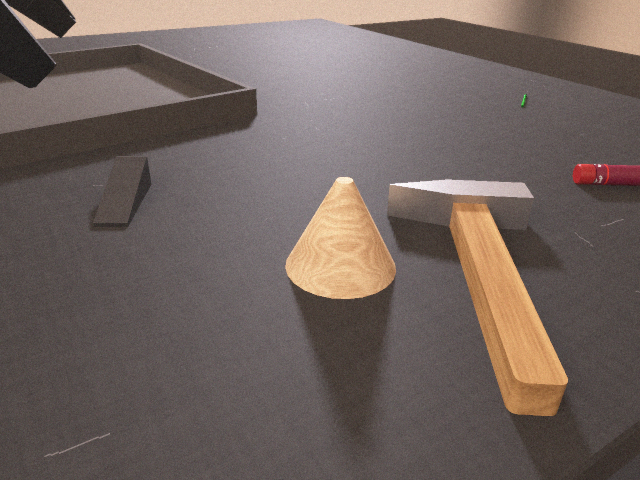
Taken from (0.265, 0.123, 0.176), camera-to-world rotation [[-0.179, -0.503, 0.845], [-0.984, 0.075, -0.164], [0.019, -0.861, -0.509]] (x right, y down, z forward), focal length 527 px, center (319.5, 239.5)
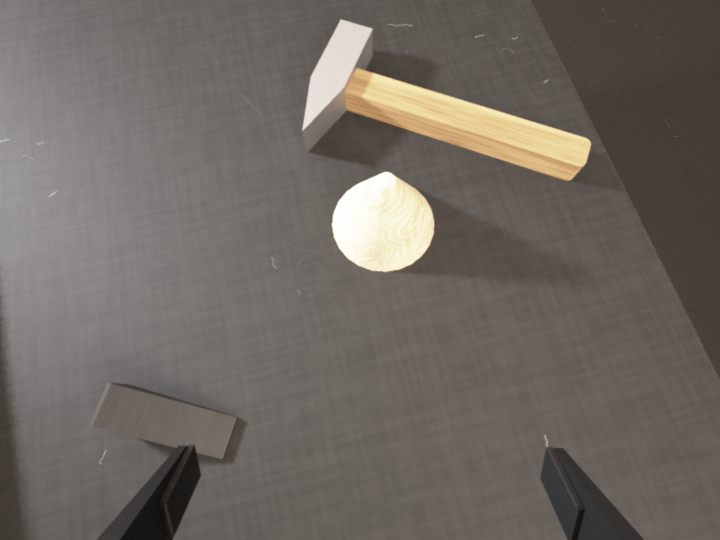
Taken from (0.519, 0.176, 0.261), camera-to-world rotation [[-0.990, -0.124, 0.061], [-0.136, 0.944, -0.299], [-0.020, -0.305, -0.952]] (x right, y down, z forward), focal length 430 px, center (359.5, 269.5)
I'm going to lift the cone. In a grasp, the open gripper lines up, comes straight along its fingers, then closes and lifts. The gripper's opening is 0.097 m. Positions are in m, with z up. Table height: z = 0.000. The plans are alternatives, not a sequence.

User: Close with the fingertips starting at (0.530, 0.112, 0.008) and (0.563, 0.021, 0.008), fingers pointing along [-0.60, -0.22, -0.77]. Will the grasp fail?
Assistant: Yes.

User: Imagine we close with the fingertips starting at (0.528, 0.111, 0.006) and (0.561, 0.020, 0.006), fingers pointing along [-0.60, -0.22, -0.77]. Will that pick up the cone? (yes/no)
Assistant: no
